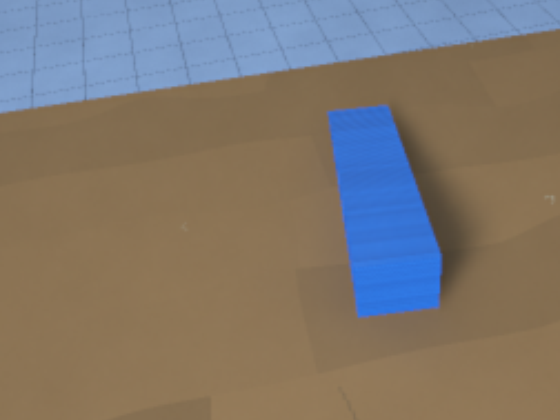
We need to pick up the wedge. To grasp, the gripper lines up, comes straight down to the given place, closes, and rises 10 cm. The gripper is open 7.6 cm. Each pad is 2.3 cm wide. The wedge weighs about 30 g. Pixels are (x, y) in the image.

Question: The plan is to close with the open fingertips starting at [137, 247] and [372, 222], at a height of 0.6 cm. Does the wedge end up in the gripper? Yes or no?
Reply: No
